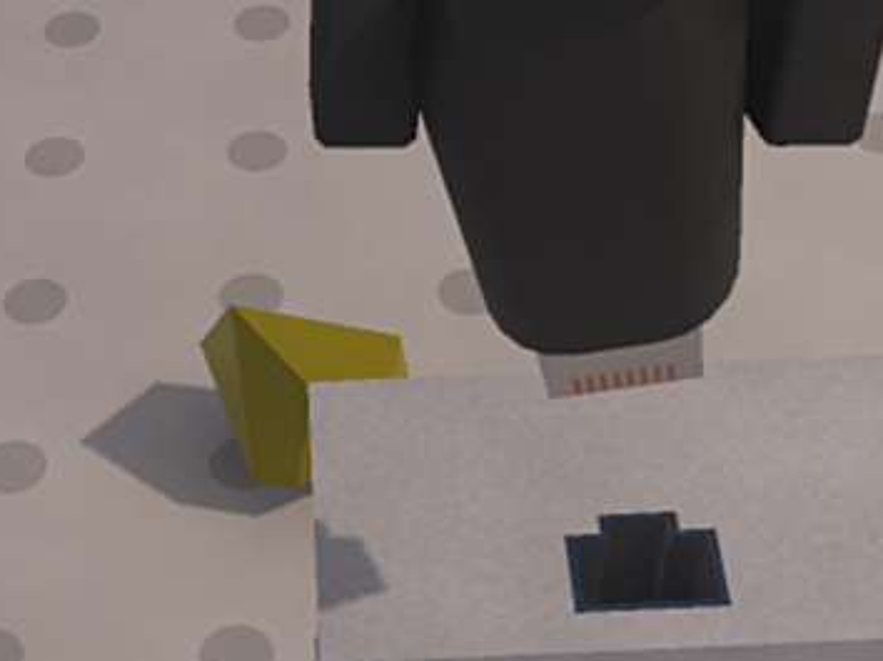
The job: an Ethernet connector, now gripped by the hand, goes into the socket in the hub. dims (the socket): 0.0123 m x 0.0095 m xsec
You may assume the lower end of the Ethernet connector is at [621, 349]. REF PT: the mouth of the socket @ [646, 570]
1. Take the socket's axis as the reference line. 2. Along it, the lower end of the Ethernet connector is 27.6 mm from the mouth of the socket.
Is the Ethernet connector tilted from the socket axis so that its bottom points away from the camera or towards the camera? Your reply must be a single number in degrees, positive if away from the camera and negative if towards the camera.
25

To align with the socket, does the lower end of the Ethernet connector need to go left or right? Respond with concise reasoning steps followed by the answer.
Bottom at [621, 349], socket at [646, 570]
Gap along the axis ≈ 27.6 mm
Pushed straight in, it lands at [582, 568]
Its miss has a component of 63.0 px left
Scale that way ≈ 11.17 px/mm
Offset = 63.0 / 11.17 = 5.6 mm
Answer: right

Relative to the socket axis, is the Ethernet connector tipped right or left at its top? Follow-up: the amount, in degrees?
left, 6°
